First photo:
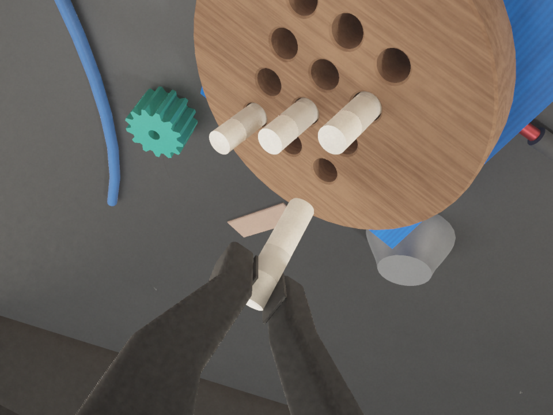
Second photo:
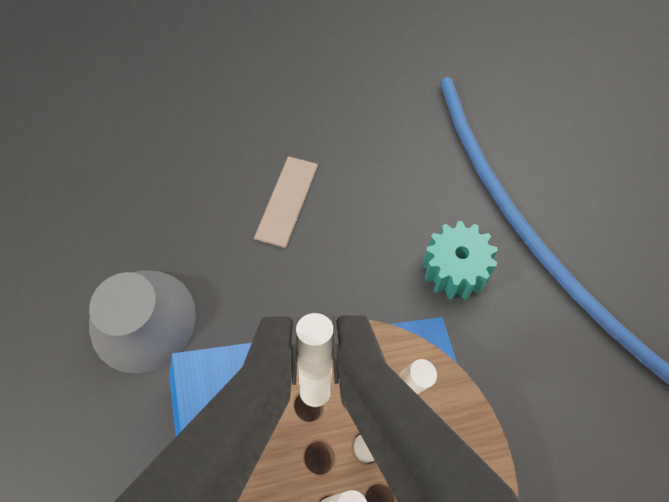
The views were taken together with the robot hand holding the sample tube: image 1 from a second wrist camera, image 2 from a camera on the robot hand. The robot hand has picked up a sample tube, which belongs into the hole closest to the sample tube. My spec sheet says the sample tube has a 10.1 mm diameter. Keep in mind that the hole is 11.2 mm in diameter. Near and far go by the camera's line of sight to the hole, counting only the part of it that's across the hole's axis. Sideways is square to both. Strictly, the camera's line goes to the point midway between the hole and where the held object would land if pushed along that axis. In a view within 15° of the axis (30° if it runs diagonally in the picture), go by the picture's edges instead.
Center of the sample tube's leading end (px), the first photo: (302, 205)
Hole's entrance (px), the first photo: (324, 171)
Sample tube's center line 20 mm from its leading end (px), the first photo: (278, 250)
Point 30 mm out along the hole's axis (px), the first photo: (282, 214)
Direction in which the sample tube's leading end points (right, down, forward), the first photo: [0.45, -0.79, 0.42]
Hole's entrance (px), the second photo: (309, 405)
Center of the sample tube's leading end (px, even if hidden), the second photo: (315, 393)
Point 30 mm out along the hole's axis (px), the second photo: (332, 384)
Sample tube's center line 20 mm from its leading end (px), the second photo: (315, 365)
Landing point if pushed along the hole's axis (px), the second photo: (300, 407)
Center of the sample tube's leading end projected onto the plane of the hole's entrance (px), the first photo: (330, 176)
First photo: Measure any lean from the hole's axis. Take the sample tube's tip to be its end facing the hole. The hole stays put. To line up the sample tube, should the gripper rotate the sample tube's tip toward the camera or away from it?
Rotate the tip 11.9° away from the camera.
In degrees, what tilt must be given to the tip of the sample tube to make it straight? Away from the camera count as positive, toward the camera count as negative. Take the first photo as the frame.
+11.9°
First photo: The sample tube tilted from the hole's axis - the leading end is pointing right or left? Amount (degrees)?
13.5° left
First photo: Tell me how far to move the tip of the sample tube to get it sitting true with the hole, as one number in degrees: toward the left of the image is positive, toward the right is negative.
-13.5°
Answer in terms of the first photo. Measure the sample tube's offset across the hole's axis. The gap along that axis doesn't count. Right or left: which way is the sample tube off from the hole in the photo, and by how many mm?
Right, 3.3 mm
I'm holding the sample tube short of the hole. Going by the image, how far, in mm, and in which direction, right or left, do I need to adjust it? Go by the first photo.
3.3 mm, left
